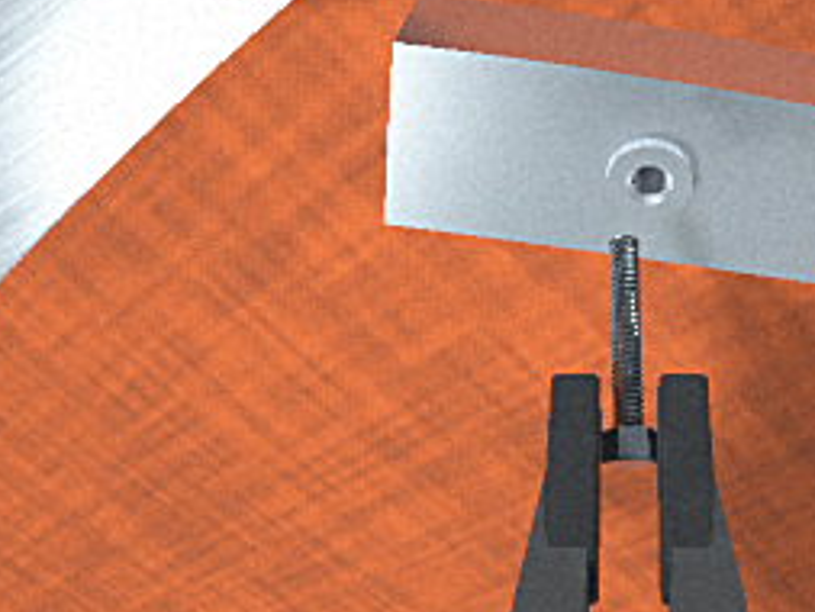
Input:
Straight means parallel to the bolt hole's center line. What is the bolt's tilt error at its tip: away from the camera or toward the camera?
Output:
The tip is off by 33° toward the camera.
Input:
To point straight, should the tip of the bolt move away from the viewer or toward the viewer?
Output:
away
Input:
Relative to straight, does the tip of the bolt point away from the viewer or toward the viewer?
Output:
toward
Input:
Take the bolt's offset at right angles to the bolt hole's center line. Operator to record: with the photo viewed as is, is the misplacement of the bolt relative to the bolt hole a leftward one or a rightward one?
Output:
Leftward
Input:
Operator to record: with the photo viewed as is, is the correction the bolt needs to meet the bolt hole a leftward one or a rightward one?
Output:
Rightward
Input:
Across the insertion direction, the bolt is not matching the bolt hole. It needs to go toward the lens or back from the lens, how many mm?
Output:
Back from the lens, 3.2 mm.
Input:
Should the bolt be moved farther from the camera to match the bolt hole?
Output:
Yes
